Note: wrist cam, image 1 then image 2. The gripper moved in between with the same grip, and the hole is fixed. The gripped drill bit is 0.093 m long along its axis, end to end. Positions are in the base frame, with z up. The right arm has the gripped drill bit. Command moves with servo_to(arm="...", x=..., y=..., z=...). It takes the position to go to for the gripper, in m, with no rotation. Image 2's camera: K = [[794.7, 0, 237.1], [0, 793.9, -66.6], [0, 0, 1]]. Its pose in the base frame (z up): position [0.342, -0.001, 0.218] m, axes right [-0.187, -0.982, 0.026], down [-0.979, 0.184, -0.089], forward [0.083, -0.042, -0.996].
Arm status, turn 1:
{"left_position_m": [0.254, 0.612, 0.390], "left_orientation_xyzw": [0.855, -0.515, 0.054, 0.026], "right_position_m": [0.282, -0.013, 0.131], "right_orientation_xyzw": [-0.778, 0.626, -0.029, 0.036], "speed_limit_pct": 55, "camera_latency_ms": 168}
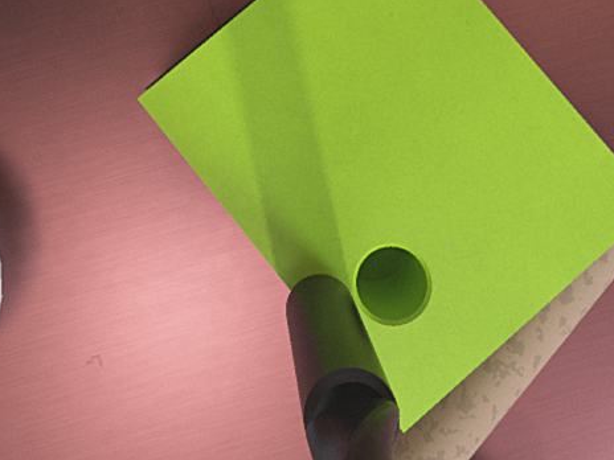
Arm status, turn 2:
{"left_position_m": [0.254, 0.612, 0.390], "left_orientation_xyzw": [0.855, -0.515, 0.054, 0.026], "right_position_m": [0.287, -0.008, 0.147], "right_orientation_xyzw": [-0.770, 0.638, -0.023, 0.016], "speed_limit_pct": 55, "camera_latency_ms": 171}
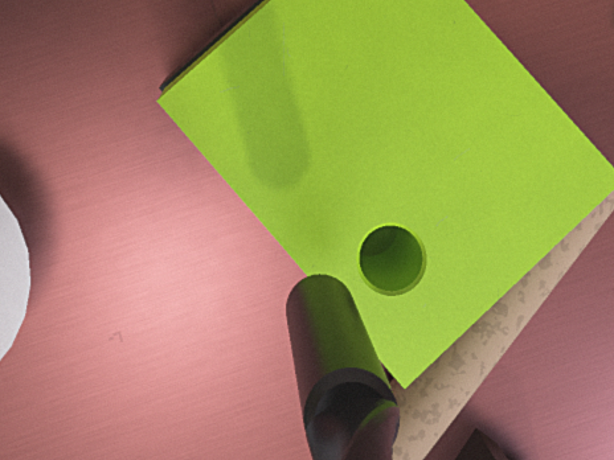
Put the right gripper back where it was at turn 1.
servo_to(arm="right", x=0.282, y=-0.013, z=0.131)
